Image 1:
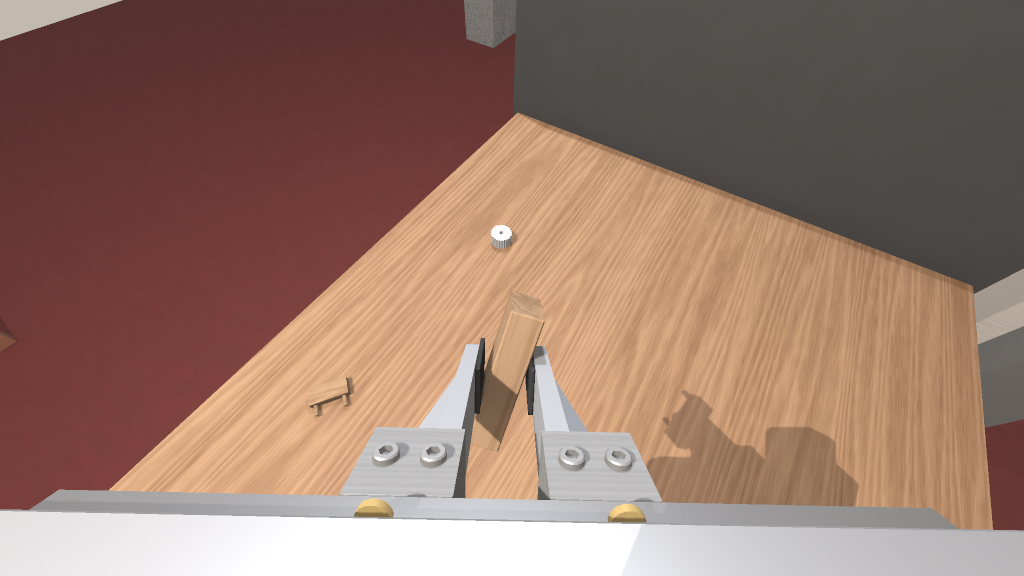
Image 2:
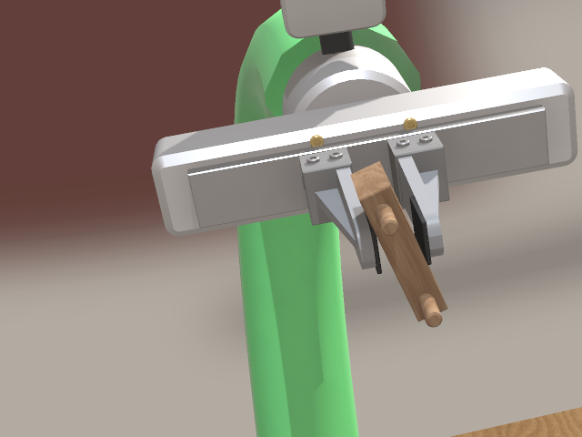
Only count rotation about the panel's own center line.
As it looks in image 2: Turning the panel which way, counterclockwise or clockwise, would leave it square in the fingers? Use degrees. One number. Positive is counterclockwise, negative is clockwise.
-16
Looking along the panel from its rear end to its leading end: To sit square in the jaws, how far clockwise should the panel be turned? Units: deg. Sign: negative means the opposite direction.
-16
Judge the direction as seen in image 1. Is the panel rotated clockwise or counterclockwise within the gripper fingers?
Clockwise
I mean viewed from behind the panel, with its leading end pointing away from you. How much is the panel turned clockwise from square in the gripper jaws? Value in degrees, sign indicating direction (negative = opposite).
+16
